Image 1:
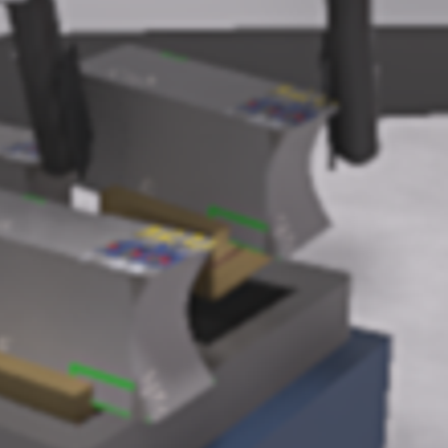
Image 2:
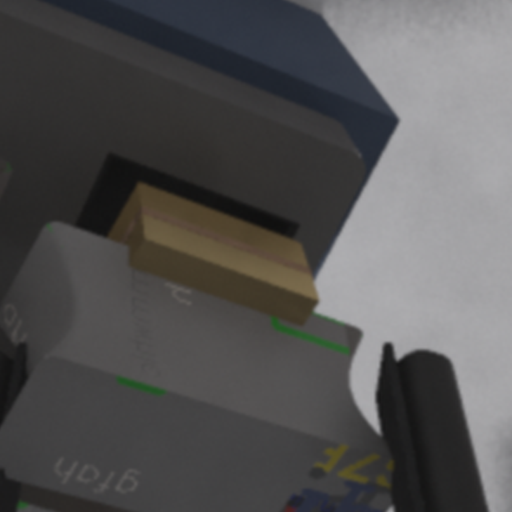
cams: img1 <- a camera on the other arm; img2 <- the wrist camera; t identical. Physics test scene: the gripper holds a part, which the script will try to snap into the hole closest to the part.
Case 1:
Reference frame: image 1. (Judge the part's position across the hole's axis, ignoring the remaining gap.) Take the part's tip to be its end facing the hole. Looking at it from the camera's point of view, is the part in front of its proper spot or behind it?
behind
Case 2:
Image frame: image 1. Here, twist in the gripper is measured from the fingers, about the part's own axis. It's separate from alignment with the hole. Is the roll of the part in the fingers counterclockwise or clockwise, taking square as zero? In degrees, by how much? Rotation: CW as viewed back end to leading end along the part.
28 degrees clockwise
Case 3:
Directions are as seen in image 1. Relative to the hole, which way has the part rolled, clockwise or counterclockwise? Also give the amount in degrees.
3 degrees clockwise
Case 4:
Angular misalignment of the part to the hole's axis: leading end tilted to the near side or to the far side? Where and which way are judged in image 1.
far side
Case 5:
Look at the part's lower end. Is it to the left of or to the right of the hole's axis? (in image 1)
right
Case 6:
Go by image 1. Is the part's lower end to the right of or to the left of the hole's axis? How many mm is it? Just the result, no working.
2 mm right
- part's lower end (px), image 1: (197, 254)
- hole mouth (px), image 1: (184, 297)
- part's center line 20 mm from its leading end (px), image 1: (199, 150)
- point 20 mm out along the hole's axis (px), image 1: (184, 188)
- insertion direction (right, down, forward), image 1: [-0.03, 0.97, 0.23]
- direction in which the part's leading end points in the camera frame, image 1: [-0.05, 0.93, 0.37]
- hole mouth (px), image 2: (163, 276)
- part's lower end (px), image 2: (178, 276)
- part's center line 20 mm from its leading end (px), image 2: (194, 385)
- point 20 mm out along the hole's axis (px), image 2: (172, 360)
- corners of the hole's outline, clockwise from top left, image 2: (112, 160), (291, 227), (211, 382), (36, 324)
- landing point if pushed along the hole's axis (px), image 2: (175, 251)
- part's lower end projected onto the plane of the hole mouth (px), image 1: (197, 290)
